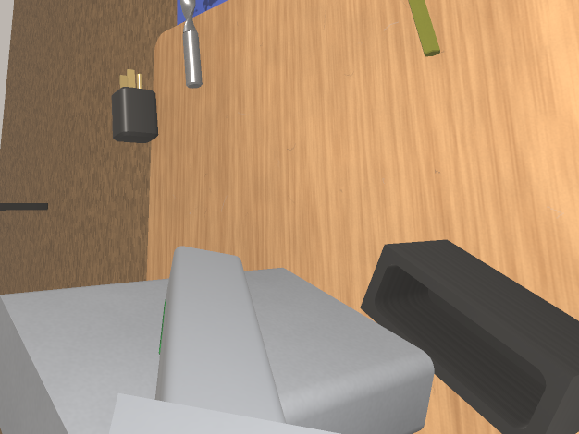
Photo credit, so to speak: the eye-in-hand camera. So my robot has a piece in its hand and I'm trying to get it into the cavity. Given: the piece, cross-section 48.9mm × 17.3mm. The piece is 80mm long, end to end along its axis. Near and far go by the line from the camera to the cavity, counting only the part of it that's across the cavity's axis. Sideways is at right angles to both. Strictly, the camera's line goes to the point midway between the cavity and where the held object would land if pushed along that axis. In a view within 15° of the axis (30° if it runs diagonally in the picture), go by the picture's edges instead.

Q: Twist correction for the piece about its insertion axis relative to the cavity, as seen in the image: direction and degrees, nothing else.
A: clockwise 11.6°

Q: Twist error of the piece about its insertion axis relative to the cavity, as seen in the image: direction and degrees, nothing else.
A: counterclockwise 11.6°

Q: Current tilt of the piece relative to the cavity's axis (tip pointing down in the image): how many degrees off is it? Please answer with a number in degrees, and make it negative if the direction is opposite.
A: -0.3

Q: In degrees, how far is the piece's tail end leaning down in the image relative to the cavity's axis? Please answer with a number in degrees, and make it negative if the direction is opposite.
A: 0.3

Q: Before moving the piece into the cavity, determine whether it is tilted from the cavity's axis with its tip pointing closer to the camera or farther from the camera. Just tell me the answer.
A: Farther

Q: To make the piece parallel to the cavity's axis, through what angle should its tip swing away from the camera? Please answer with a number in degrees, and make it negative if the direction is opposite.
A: -1.9

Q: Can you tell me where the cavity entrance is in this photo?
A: (447, 336)

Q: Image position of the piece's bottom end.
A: (337, 336)

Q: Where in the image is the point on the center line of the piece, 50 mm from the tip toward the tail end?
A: (174, 374)

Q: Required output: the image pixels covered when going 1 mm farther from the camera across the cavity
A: 3.0

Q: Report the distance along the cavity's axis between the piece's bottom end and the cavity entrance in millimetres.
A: 44.8 mm

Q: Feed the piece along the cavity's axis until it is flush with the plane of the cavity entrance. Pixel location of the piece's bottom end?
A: (436, 315)
